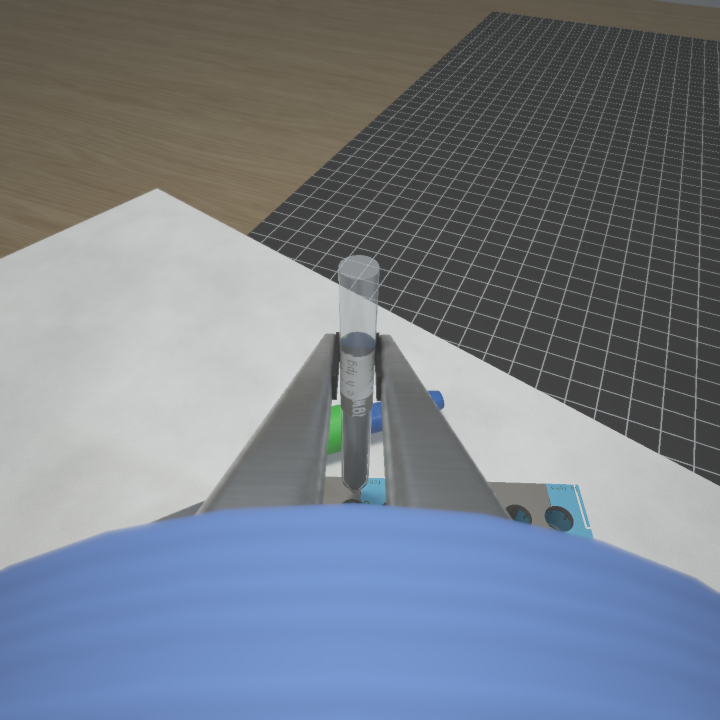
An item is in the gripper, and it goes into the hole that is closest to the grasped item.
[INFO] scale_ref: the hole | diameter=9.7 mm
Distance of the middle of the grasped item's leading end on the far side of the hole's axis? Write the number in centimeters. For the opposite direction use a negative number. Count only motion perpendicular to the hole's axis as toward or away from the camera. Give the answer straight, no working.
0.40
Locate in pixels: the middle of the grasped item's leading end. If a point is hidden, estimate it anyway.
(354, 490)
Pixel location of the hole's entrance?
(352, 511)
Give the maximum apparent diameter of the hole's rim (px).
28 px
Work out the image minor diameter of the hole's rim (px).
26 px
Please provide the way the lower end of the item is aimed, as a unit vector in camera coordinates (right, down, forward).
[-0.02, 0.70, 0.72]
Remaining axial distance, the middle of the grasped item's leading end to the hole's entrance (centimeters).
0.70 cm
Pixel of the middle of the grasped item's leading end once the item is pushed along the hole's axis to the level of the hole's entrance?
(354, 501)
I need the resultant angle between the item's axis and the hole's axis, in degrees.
0 degrees
